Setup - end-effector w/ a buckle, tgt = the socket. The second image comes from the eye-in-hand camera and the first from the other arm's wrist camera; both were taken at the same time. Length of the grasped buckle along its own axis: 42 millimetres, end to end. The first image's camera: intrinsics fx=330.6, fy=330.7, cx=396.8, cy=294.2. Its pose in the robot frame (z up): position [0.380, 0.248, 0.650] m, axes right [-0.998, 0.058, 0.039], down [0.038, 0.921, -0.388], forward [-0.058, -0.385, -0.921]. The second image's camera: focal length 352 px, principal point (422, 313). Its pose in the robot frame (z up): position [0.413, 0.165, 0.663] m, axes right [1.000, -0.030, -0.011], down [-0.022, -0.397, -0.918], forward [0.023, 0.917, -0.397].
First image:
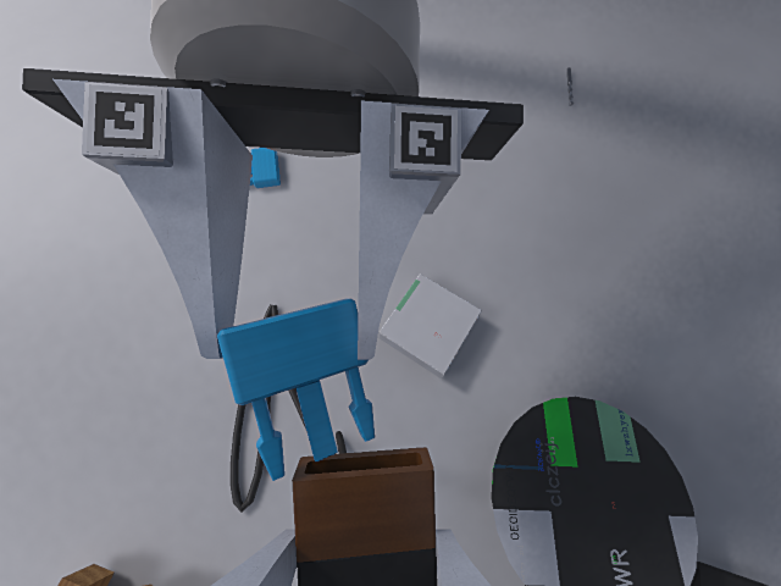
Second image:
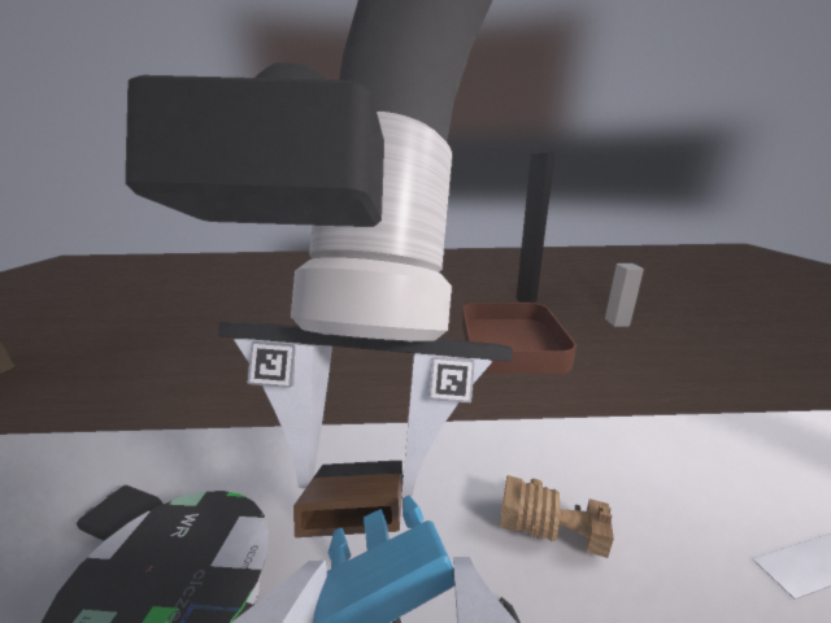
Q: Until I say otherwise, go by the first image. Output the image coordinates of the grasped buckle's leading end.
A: (325, 453)
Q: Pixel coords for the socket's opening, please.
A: (364, 462)
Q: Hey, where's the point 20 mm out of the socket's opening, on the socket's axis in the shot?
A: (361, 396)
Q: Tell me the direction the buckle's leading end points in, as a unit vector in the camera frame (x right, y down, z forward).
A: [0.22, 0.97, 0.07]
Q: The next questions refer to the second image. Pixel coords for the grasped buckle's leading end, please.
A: (375, 519)
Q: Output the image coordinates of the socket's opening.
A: (346, 517)
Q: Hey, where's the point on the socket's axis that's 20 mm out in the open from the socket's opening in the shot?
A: (334, 551)
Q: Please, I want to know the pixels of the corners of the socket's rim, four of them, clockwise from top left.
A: (300, 511), (391, 505), (392, 524), (301, 530)
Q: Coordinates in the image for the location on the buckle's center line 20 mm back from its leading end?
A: (380, 553)
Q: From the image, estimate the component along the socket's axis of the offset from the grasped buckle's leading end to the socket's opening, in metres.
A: 0.0041
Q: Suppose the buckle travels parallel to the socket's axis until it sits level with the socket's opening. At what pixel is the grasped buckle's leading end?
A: (376, 514)
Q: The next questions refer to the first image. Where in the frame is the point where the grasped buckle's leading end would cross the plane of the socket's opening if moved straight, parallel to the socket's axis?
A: (325, 467)
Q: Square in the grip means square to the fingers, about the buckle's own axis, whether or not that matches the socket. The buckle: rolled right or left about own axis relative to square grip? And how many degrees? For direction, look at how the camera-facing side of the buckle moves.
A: 18° right
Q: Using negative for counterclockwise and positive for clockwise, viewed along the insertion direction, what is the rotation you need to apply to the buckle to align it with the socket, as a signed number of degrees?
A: +18°
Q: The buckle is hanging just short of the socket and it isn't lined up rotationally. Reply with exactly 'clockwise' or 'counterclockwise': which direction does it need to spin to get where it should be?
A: clockwise
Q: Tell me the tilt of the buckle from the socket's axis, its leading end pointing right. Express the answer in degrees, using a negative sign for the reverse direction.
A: 11
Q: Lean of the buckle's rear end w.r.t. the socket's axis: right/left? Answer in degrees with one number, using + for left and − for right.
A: 11
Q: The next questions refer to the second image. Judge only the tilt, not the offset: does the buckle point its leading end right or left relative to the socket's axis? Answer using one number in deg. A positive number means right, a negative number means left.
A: -10
